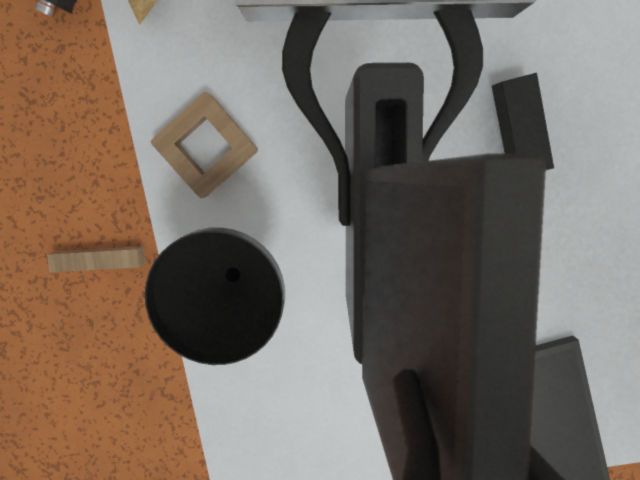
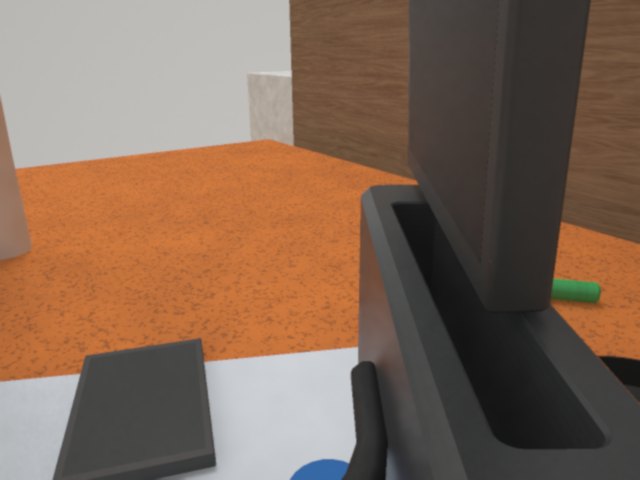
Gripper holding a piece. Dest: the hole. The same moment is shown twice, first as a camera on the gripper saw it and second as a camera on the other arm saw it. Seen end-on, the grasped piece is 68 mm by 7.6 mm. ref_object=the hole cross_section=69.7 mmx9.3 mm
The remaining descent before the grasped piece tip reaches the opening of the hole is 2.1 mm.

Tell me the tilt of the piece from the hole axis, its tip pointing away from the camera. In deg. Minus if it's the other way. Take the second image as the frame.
+3.2
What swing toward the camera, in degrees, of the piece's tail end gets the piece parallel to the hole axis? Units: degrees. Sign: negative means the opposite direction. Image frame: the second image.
-3.2
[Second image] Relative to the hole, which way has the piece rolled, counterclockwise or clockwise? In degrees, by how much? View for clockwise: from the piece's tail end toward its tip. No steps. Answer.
0.9° clockwise
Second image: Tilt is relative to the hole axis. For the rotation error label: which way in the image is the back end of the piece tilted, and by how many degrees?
Left, 1.9°
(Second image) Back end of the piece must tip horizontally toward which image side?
Right
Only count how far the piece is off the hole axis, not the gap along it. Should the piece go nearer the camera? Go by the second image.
Yes
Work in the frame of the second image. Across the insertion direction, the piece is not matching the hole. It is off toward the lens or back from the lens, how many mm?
Back from the lens, 20.2 mm.
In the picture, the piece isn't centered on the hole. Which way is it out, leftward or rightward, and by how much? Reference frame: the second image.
Leftward, 0.6 mm
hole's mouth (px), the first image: [389, 213]
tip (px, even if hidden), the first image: [375, 276]
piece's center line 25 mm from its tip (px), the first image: [388, 294]
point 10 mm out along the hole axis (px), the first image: [394, 218]
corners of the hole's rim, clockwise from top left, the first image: [375, 99], [406, 98], [402, 320], [374, 320]
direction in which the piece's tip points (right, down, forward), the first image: [-0.04, -0.12, 0.99]
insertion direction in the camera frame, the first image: [0.01, -0.17, 0.99]
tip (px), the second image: [454, 214]
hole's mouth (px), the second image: [453, 269]
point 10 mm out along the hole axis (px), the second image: [459, 203]
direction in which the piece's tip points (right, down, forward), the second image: [0.06, 0.92, 0.39]
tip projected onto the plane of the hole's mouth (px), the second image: [453, 225]
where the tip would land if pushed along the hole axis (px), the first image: [374, 275]
